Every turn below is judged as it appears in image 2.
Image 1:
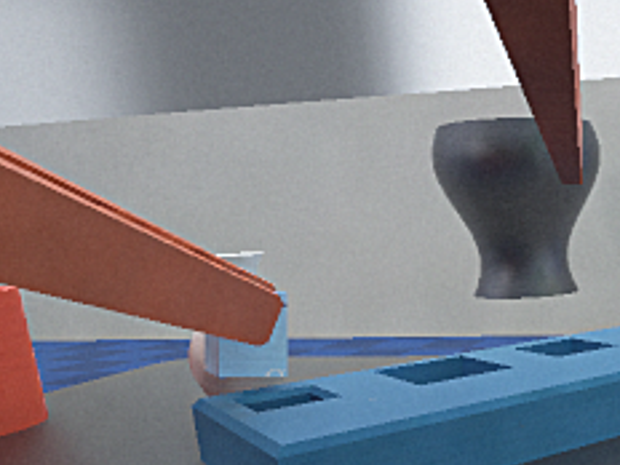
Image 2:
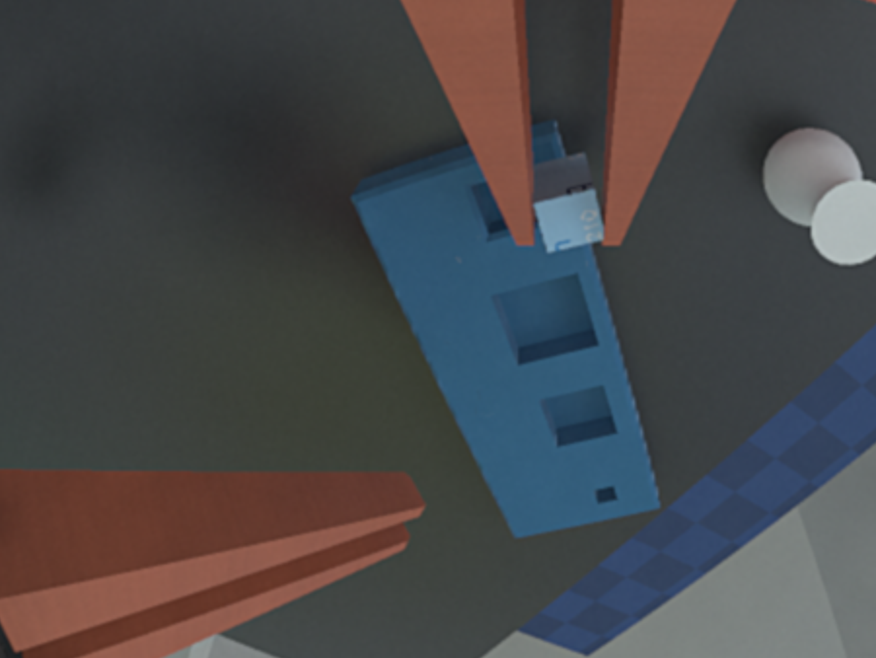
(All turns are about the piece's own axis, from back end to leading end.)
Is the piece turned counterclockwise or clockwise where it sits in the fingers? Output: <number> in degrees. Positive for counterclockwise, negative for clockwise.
12

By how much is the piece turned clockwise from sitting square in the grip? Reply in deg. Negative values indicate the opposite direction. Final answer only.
-12

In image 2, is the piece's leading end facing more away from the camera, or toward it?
Away
